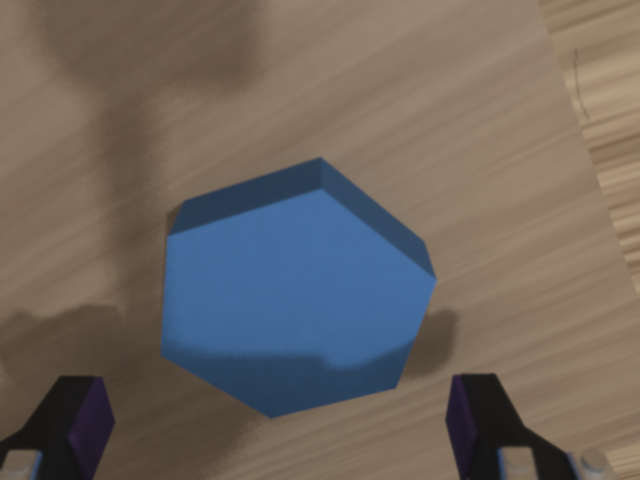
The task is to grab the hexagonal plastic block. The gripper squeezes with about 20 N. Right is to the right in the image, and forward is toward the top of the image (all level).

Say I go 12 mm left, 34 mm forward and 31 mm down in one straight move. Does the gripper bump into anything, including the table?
Yes
